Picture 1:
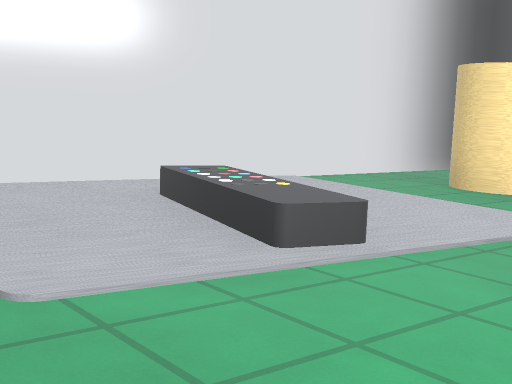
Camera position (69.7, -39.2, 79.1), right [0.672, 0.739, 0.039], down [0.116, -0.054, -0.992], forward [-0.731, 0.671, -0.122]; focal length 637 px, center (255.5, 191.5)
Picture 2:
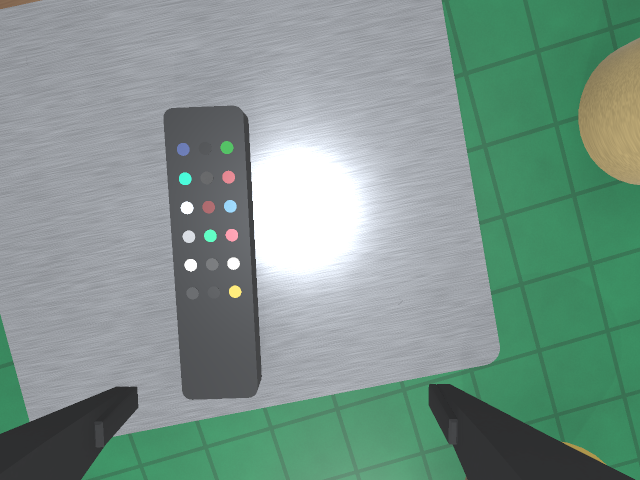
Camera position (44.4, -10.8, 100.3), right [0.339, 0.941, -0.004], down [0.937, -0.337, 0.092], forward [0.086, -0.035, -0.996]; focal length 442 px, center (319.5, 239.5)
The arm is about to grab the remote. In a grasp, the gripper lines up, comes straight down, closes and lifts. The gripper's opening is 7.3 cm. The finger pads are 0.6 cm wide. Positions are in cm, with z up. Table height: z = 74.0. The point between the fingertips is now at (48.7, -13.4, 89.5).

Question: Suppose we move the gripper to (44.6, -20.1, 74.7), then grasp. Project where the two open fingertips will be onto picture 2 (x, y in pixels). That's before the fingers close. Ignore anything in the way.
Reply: (110, 257) and (235, 256)

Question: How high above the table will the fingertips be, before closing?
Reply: 0.7 cm

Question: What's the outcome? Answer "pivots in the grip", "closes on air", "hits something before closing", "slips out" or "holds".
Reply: hits something before closing

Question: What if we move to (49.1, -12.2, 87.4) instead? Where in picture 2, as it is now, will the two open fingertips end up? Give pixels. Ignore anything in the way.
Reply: (209, 362) and (453, 360)

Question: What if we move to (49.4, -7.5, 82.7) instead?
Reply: (349, 288) and (530, 286)

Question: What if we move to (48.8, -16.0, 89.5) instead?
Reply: (46, 430) and (332, 428)

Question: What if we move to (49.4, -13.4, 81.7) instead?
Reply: (220, 330) and (389, 329)
